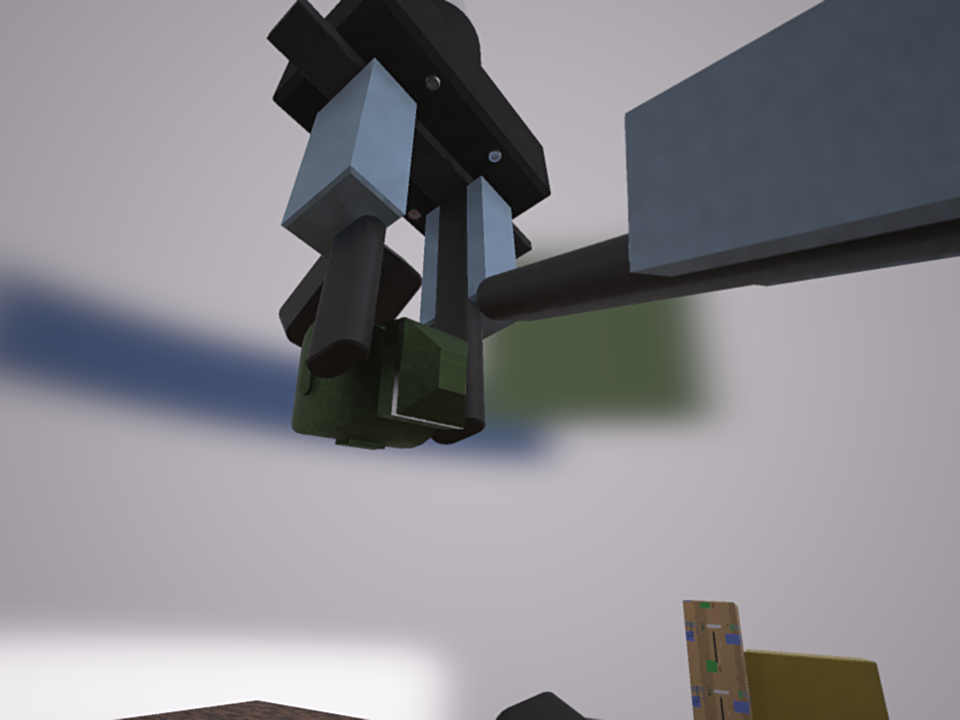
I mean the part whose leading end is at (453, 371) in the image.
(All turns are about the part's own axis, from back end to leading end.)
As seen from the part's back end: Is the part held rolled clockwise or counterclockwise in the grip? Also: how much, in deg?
15° clockwise
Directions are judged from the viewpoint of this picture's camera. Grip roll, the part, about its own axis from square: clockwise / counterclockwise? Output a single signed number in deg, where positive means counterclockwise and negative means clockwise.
15
